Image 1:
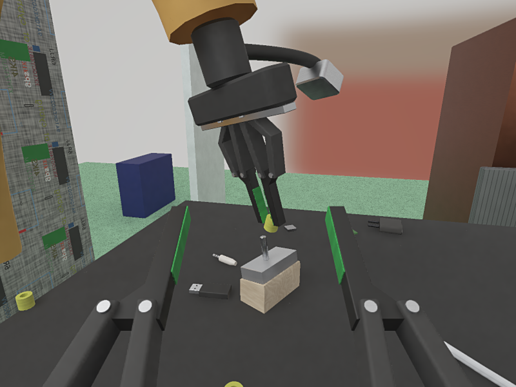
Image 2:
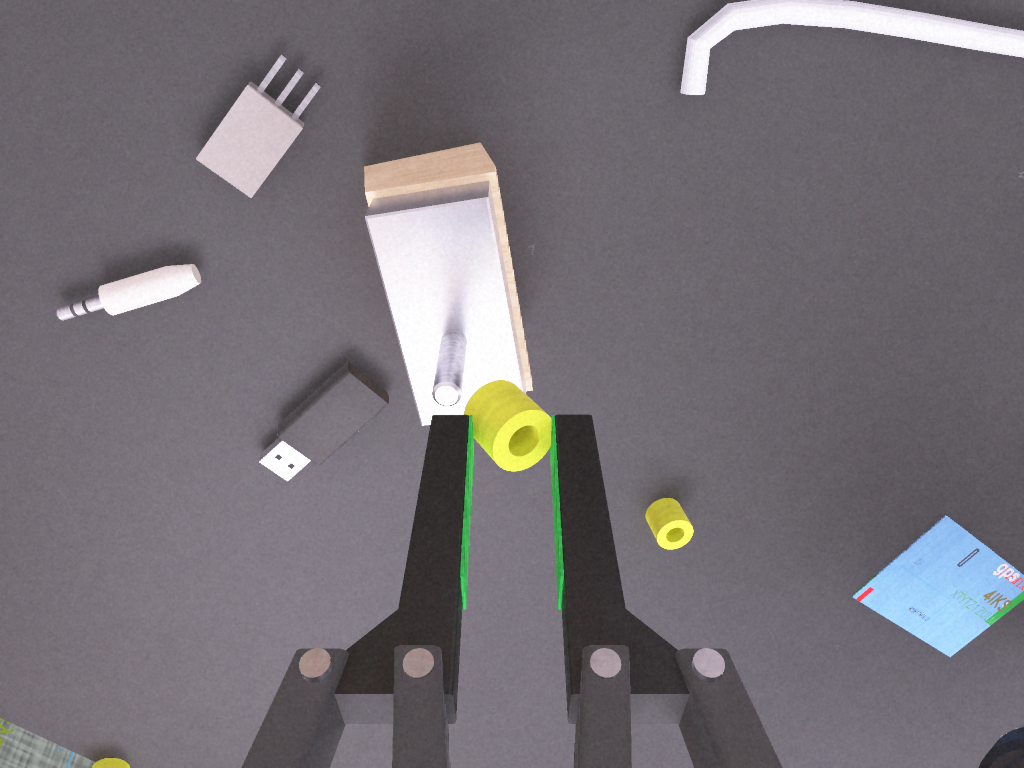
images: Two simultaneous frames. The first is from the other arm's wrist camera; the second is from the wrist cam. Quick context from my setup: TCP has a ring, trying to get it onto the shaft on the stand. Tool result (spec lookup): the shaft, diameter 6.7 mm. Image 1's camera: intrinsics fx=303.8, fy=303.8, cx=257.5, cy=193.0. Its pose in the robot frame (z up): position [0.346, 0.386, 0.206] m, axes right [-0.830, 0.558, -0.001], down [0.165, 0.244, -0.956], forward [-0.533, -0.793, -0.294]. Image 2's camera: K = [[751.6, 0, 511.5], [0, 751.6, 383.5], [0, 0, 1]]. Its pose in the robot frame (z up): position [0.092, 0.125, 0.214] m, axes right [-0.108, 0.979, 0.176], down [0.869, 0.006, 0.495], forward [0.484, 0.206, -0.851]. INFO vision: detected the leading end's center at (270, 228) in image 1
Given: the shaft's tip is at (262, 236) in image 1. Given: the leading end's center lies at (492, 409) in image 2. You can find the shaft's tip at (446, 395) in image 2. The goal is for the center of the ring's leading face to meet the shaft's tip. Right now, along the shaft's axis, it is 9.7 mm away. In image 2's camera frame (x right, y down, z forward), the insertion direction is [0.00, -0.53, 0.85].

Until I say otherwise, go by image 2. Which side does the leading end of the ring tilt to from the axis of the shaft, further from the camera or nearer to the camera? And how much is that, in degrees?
4.3 deg further
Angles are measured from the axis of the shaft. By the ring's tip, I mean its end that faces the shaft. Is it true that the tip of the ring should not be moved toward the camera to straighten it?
No
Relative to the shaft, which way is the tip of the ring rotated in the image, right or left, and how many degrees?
Left, 28.6 degrees
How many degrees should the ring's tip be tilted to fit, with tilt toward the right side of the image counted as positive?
28.6°
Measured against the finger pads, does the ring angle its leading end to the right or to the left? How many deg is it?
28.9 deg left
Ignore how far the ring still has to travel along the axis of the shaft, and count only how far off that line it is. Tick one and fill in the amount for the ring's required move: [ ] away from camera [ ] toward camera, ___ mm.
Away from camera, 4.0 mm
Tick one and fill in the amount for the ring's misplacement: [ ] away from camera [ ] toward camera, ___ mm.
Toward camera, 4.0 mm
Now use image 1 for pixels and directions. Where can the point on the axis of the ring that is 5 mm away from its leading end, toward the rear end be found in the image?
(271, 224)
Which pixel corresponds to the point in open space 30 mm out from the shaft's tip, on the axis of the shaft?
(259, 209)
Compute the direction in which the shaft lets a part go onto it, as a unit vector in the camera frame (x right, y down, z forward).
[0.14, 0.97, 0.18]
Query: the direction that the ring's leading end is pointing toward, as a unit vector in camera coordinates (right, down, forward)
[-0.20, 0.83, 0.52]
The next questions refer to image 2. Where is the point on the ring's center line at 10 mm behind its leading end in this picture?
(515, 432)
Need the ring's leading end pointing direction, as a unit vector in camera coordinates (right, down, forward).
[-0.48, -0.45, 0.75]
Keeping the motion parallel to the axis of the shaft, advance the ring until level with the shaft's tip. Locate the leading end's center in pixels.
(493, 385)
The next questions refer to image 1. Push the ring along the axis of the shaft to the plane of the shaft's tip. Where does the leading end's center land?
(271, 237)
